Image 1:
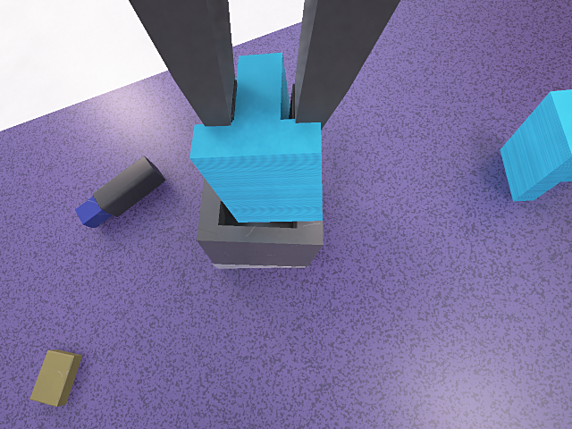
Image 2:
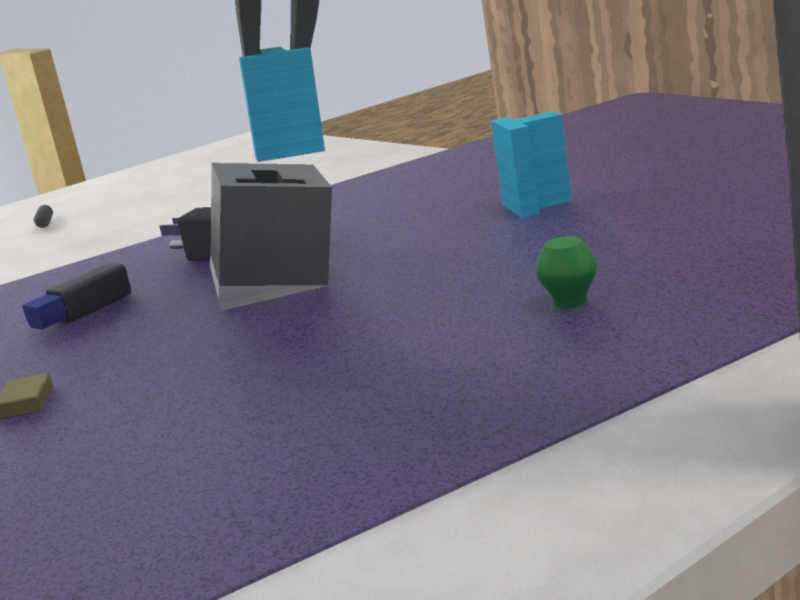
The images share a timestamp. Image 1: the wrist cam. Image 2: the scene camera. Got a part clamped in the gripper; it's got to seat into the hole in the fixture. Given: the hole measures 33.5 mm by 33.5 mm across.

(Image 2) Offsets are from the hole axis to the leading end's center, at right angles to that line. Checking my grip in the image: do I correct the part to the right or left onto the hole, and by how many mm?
Left, 8.9 mm
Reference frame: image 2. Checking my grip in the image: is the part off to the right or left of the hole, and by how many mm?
Right, 8.9 mm
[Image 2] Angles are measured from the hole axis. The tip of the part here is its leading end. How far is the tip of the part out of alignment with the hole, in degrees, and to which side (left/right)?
10 degrees, right
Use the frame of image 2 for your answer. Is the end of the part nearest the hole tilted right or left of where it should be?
right
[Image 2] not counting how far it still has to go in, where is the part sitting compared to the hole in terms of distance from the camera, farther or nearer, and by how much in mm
nearer, 1.2 mm
